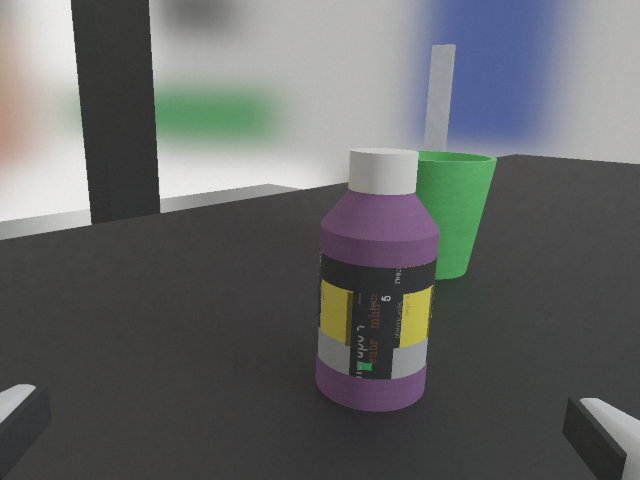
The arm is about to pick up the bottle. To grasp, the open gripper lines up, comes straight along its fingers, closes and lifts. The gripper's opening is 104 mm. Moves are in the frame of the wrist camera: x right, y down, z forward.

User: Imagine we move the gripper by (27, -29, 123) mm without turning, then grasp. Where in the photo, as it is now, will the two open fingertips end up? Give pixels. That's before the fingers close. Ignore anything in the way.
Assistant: (258, 249) and (488, 255)

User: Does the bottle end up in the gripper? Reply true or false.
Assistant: true
